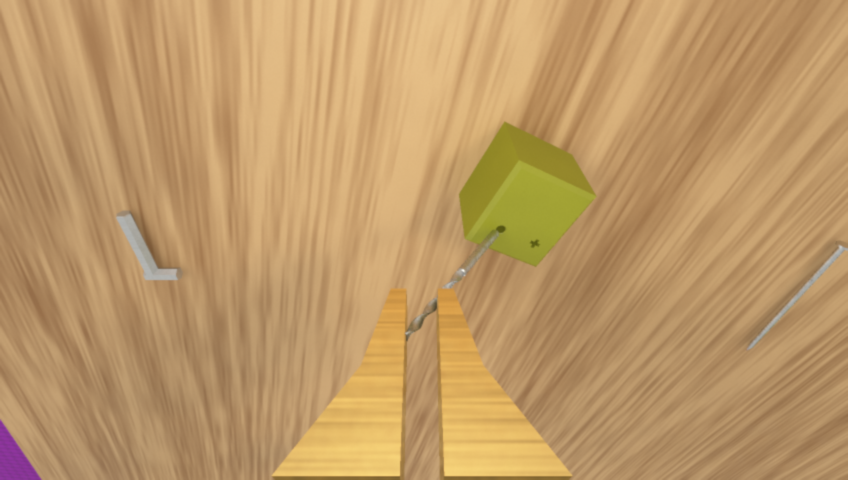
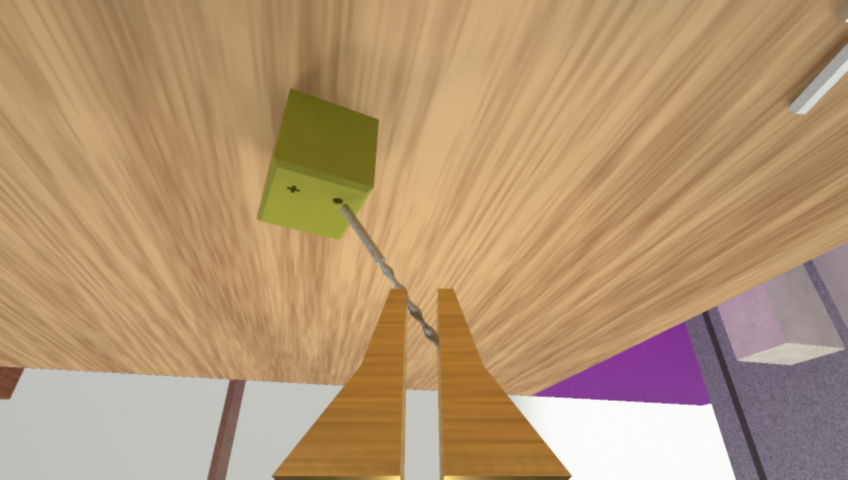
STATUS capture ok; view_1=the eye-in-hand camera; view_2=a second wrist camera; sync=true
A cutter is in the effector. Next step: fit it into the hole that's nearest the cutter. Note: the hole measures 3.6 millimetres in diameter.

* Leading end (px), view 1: (495, 232)
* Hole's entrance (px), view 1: (500, 229)
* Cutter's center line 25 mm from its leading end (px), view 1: (462, 270)
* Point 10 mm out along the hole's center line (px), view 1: (504, 246)
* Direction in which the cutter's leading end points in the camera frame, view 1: [0.54, -0.52, 0.66]
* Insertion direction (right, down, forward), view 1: [0.00, -0.62, 0.79]
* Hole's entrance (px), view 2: (337, 201)
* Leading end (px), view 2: (343, 206)
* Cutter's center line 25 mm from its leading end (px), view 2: (379, 259)
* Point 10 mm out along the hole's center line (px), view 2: (334, 225)
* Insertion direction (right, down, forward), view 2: [0.00, -0.86, 0.52]
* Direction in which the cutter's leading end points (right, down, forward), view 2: [-0.54, -0.72, 0.43]
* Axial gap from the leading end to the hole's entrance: 2 mm
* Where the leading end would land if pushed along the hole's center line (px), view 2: (344, 201)
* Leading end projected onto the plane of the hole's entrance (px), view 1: (494, 229)
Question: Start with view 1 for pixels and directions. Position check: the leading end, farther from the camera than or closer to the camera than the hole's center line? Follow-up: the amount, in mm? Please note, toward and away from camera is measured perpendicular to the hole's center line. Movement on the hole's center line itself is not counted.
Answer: 1 mm closer
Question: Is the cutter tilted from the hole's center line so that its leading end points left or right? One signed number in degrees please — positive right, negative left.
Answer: +32
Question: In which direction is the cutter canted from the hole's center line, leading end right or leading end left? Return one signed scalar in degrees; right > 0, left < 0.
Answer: +32
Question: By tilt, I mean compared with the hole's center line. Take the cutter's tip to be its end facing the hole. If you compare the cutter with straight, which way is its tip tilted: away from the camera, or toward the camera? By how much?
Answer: Away from the camera, 11 degrees
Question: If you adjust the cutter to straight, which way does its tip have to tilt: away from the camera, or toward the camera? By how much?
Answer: Toward the camera, 11 degrees
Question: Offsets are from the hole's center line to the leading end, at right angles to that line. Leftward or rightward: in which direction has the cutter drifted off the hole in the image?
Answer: Leftward
